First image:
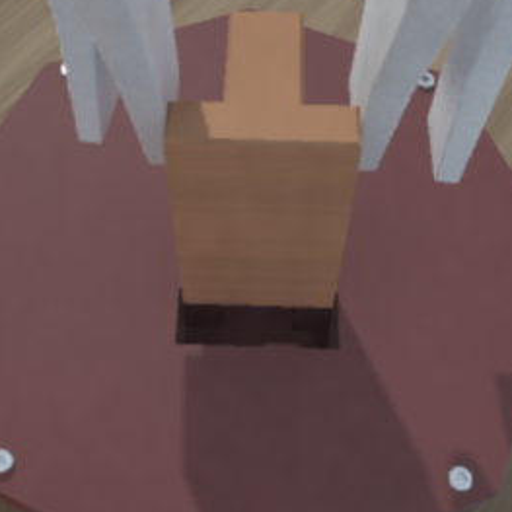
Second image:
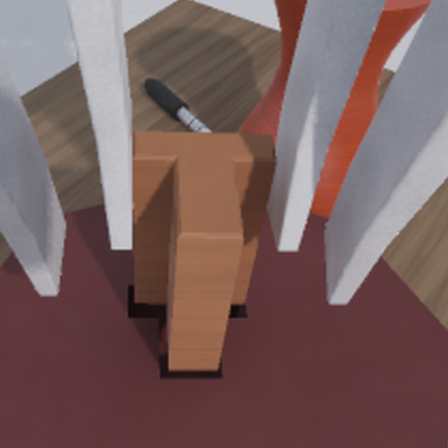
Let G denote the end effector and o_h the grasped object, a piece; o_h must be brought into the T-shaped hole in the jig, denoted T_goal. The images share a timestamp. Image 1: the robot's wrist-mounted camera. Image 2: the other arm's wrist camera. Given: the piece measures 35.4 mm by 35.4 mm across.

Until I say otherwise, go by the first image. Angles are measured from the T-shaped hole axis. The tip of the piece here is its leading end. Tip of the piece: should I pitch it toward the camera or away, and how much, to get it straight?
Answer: Away, 5°

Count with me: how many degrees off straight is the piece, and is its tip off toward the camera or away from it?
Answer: 5 degrees, toward the camera.

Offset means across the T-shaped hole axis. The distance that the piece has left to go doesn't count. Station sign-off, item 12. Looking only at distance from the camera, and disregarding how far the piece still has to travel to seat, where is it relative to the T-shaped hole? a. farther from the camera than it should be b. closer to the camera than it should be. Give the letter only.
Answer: a
